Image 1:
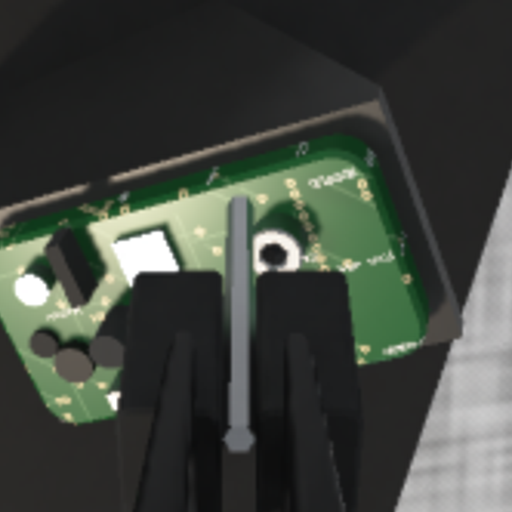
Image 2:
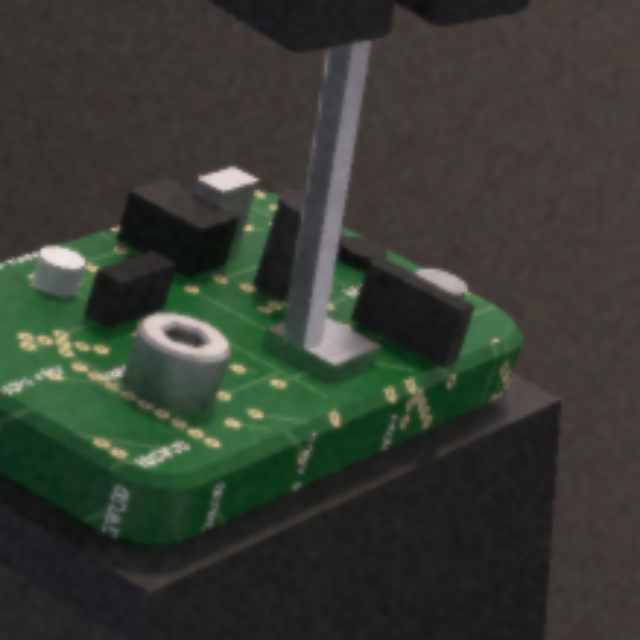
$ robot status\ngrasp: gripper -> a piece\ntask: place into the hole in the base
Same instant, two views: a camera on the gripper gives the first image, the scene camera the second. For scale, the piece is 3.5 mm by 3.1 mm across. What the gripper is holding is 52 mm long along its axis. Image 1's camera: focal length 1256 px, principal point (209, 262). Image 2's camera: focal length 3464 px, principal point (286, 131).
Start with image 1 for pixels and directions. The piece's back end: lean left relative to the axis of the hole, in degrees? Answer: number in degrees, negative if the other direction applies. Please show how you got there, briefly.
Leading end at (240, 205)
50 mm back along its center line: (239, 428)
If it were straight, that would be at (140, 436)
The difference has a component of 89.1 px right
At about 10.41 px/mm, that's 89.1 / 10.41 = 8.6 mm
Its back end leans asin(8.6 / 50) = 10° that way, so its leading end points left
So: -10
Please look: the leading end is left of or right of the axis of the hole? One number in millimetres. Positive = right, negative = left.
-6.7
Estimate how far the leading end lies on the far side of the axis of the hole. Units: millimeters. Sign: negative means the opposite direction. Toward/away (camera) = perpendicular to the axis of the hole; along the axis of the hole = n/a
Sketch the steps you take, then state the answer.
Image 1: leading end at (240, 205), hole at (273, 256)
Image 2: leading end at (301, 340), hole at (185, 334)
Let g be the gap along the axis, d the offset away from image 1's camera, and s the offset to the right in image 1
s ≈ -6.7 mm
In image 1 it looks -4.8 mm out along the axis: 0.51 g + 0.86 d + 0.03 s = -4.8
In image 2 it looks 2.3 mm out along the axis: 0.92 g + 0.37 d - 0.15 s = 2.3
Solving: g = 4.7 mm, d = -8.1 mm
So: -8.1
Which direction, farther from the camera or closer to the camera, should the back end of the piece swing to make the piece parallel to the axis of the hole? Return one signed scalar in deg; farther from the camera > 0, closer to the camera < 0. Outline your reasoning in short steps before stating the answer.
Leading end at (240, 205)
50 mm back along its center line: (239, 428)
If it were straight, that would be at (140, 436)
The difference has a component of 37.3 px closer to the camera
At about 8.1 px/mm, that's 37.3 / 8.1 = 4.6 mm
Its back end leans asin(4.6 / 50) = 5° that way, so its leading end points farther from the camera
So: 5
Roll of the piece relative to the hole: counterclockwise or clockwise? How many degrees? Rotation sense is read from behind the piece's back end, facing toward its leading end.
Unclear from this view: somewhere between 44° clockwise and 13° clockwise. A closer look or another angle would help.
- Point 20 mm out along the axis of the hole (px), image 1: (246, 334)
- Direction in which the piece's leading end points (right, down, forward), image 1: [0.02, -0.46, 0.89]
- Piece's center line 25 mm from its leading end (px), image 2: (345, 70)
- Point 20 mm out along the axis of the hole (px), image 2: (250, 117)
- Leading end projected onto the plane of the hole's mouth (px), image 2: (286, 390)
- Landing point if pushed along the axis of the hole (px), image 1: (247, 189)
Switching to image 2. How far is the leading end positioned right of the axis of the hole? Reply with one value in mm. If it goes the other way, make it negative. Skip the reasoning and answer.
9.3
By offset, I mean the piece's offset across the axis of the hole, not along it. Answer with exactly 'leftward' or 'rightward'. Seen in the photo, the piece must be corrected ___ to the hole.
leftward
